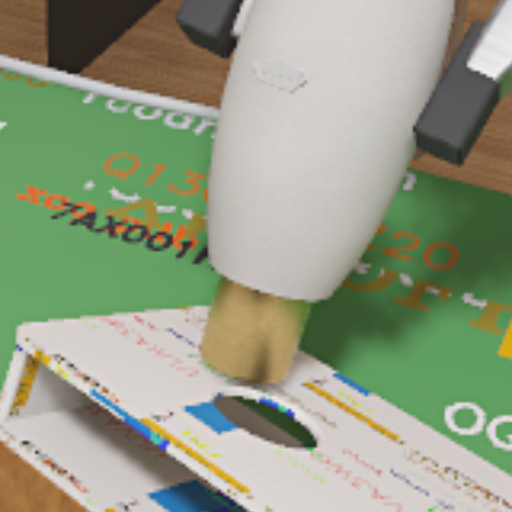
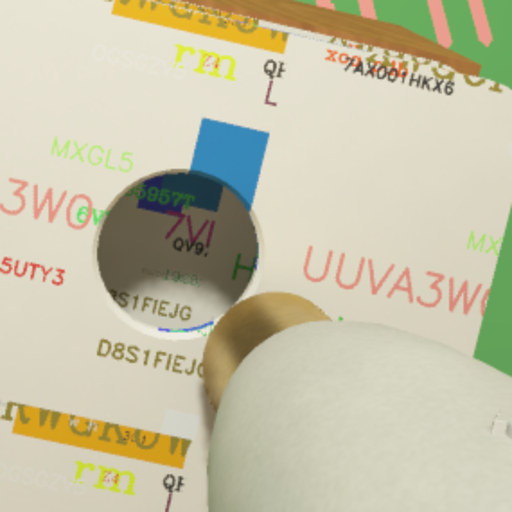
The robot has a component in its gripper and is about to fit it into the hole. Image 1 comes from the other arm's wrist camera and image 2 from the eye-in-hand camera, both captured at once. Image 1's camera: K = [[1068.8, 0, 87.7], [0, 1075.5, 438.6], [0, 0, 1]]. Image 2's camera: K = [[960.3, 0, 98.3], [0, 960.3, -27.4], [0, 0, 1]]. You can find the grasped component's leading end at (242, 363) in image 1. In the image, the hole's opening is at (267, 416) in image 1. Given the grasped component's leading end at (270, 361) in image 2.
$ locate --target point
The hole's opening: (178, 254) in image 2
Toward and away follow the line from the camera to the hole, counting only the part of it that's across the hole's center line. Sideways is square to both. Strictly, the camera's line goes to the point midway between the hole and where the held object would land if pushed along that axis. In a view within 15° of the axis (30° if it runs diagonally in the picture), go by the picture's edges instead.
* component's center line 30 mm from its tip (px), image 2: (350, 468)
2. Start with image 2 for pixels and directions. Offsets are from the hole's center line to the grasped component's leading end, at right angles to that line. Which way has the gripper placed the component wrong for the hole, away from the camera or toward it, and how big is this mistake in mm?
Away from the camera, 19.1 mm.
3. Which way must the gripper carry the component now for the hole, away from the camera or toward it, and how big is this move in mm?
Toward the camera, 19.1 mm.
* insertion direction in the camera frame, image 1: [-0.31, 0.84, 0.44]
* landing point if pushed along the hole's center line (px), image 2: (267, 353)
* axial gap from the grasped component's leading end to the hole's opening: 2.5 mm
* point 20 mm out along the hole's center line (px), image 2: (198, 307)
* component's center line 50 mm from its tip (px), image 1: (311, 142)
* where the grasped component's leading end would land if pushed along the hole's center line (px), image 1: (238, 373)
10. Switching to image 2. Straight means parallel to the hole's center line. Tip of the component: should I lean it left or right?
Right.
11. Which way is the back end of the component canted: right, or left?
It's canted right.
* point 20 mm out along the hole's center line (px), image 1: (305, 331)
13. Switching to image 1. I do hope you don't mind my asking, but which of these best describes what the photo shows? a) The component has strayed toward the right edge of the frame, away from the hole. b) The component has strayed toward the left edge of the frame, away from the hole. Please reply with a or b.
b
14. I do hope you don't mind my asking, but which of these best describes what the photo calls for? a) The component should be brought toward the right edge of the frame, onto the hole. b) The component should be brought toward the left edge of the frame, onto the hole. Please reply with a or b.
a
